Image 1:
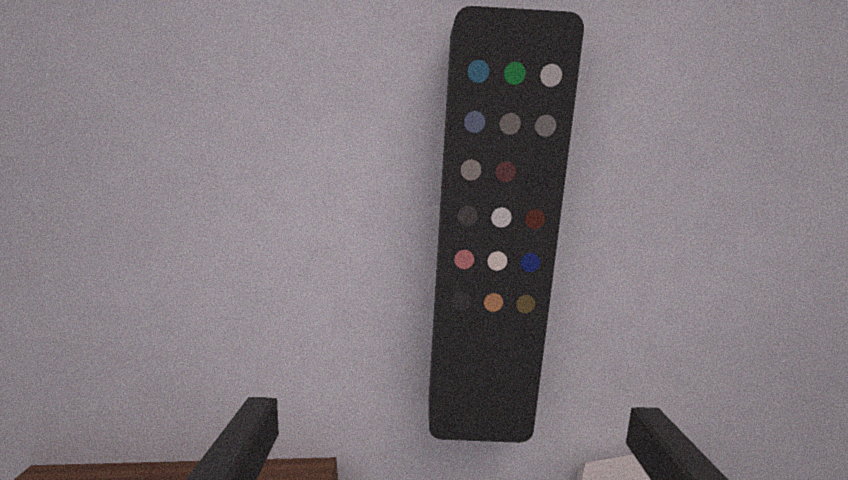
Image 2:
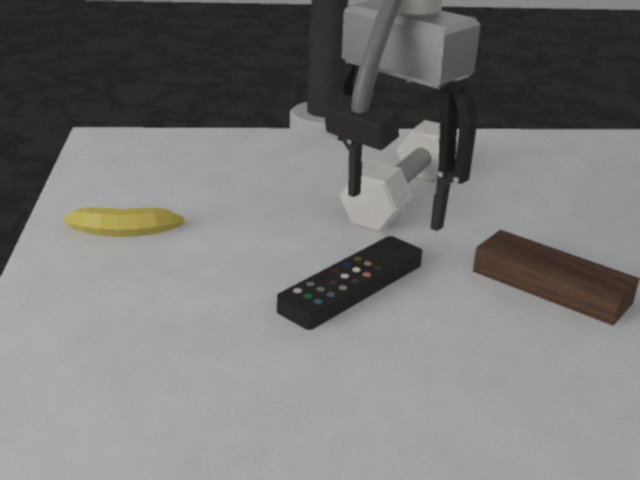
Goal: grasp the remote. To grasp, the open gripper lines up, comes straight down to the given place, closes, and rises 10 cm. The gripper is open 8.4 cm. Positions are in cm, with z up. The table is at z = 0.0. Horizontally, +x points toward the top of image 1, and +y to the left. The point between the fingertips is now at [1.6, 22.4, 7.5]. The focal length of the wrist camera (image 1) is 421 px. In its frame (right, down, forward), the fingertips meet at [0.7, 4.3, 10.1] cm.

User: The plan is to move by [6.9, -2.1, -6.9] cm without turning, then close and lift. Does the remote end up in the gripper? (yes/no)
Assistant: yes

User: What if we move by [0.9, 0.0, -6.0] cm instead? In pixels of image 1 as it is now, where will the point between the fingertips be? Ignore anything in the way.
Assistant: [442, 297]

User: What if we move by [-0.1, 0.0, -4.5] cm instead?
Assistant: [444, 337]

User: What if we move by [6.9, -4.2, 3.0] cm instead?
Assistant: [788, 114]

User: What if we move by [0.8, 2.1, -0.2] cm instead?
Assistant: [368, 385]

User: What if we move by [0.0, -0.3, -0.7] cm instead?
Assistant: [465, 404]

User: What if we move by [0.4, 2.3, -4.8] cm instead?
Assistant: [376, 322]
